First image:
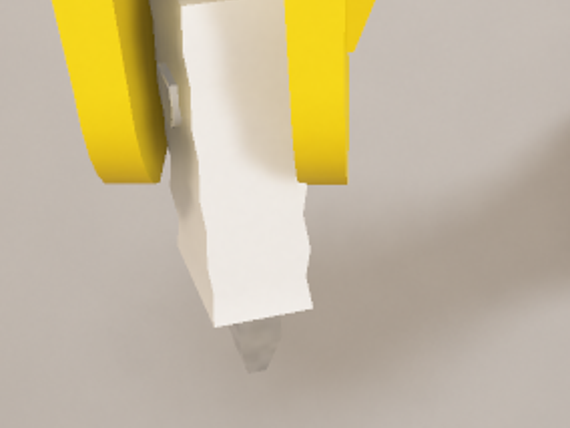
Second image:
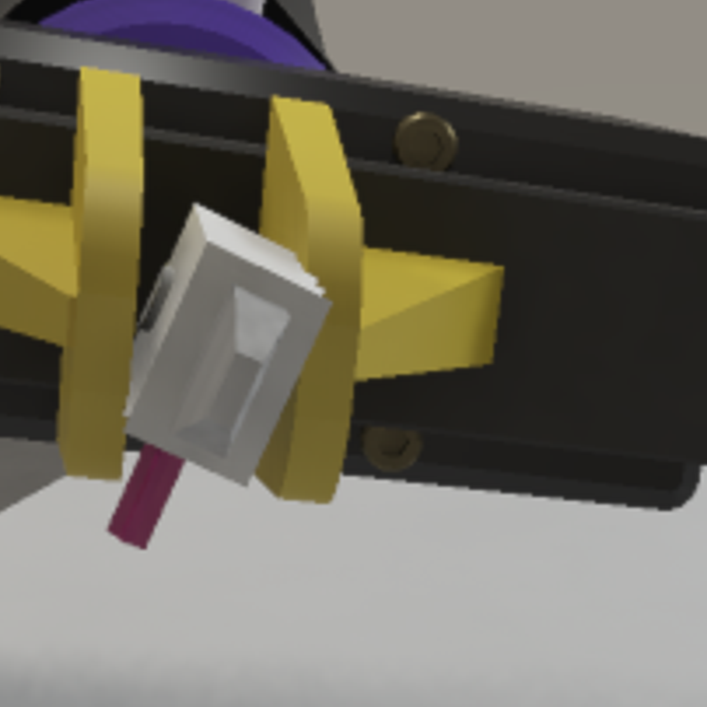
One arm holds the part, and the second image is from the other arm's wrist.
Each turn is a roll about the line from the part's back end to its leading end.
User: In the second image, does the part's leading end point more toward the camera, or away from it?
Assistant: toward

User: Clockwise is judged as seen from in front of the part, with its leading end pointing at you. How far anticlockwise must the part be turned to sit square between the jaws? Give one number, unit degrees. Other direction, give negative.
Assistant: 19

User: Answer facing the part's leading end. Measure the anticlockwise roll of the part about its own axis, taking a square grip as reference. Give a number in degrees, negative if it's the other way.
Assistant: -19
